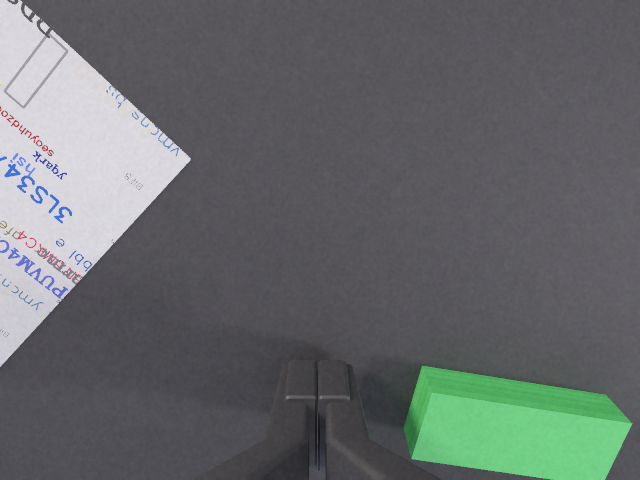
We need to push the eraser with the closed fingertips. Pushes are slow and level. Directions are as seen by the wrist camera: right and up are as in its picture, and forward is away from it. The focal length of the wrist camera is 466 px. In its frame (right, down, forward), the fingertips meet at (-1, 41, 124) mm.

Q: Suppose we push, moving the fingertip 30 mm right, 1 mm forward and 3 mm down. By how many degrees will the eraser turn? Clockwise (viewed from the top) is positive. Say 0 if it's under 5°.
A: 0
